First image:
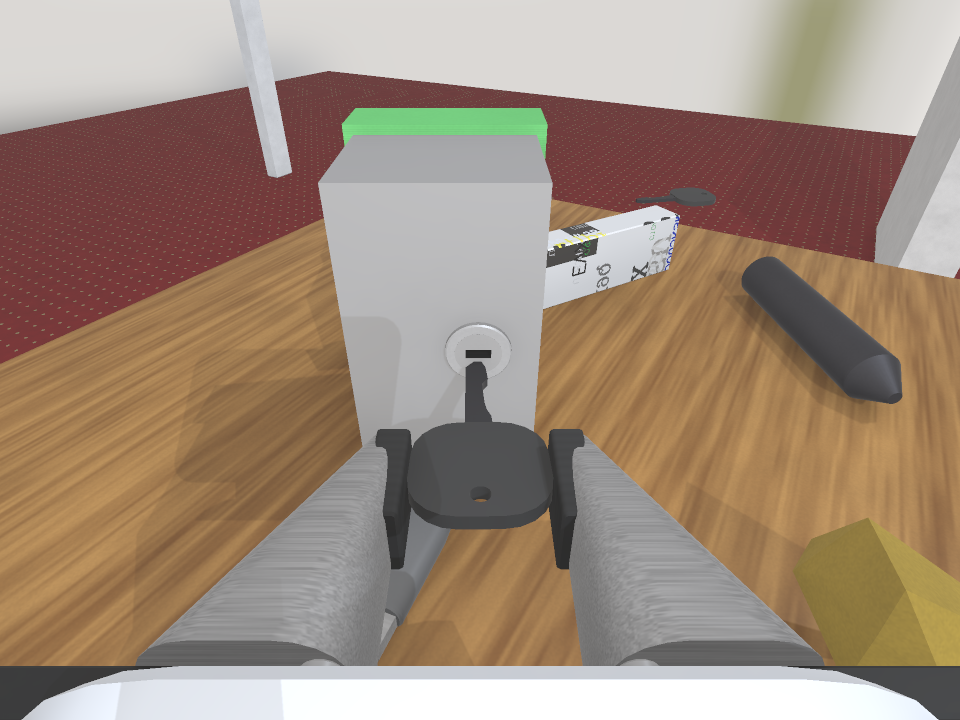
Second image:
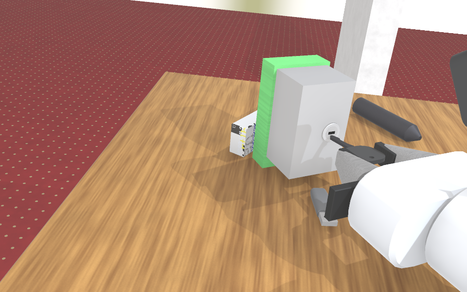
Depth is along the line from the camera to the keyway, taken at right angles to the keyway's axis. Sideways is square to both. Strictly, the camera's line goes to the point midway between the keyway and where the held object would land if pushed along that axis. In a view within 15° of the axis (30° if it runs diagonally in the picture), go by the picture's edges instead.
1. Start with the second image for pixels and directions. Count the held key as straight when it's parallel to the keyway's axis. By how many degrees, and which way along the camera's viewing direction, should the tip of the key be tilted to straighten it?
3° toward the camera
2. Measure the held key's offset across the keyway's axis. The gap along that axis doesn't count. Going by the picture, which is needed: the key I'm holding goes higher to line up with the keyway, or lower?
higher
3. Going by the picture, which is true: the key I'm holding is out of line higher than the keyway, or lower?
lower
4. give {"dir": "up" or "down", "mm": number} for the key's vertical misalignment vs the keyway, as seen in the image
{"dir": "down", "mm": 3}
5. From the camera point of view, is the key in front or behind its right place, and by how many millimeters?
Behind, 2 mm
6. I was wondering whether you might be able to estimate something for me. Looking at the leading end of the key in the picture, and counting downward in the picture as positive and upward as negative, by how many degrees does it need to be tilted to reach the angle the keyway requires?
-5°
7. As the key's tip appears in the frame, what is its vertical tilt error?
Tip tilted down
